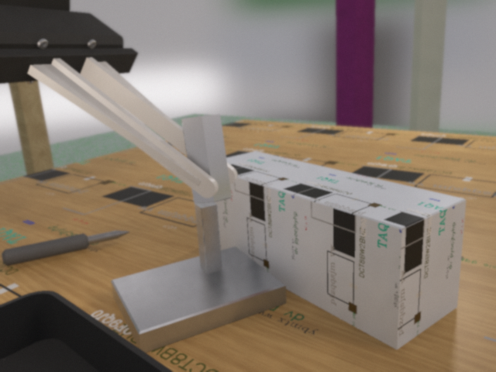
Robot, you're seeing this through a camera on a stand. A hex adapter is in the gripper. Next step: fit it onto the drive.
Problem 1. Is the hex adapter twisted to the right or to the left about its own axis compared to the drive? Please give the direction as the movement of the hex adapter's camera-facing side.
left

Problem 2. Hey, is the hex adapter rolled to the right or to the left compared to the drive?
left

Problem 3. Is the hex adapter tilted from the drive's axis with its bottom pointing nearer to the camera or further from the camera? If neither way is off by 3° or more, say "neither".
nearer

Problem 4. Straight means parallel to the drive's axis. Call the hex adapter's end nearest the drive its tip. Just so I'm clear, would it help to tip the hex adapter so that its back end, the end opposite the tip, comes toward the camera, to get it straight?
Yes

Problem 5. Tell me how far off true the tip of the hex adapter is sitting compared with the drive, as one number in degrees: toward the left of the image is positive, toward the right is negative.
-3°

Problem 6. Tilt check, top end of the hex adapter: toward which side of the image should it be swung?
Right

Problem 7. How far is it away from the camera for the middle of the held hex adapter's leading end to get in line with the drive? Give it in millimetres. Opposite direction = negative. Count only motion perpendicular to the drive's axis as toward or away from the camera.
+24.3

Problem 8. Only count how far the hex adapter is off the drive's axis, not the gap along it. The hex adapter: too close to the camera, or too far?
Too close

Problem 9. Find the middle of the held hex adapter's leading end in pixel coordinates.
x=212, y=199

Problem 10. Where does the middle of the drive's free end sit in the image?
x=205, y=203

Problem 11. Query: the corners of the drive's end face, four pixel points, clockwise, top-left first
x=194, y=203, x=210, y=199, x=217, y=204, x=200, y=208

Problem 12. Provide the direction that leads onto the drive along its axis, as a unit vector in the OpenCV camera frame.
[0.06, 0.96, 0.29]

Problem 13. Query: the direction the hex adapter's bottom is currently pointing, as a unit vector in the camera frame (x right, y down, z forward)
[0.13, 0.98, 0.12]

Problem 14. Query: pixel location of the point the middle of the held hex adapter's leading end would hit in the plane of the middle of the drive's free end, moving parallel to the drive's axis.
x=214, y=219
